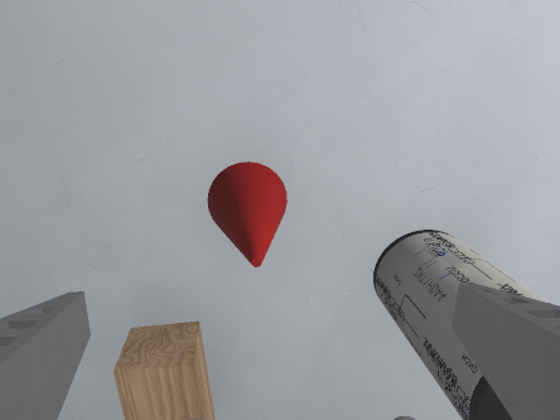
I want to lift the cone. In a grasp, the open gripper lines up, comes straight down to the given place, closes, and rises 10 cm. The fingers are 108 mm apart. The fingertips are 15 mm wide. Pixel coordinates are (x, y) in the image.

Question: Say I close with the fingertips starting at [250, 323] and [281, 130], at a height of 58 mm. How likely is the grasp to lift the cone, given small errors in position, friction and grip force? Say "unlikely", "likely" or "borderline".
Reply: likely
